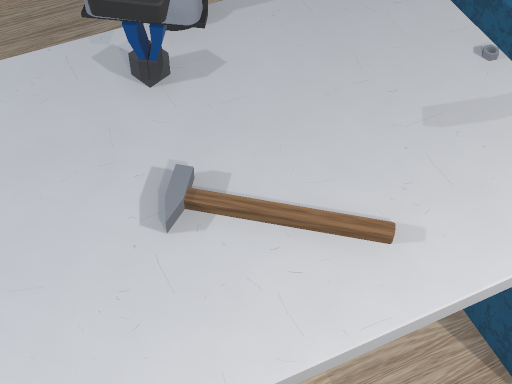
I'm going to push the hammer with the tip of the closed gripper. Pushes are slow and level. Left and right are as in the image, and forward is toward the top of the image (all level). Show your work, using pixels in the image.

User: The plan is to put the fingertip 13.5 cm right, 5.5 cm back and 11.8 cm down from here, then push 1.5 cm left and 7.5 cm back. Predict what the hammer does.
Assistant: Center of mass: [195, 196]
Path: [283, 191] to [271, 250]
Looking along the push, its line passes 9.2 cm left of the center of mass.
Pushing on the left turns it clockwise.
Answer: It slides, and turns clockwise by about 35° (seen from above).
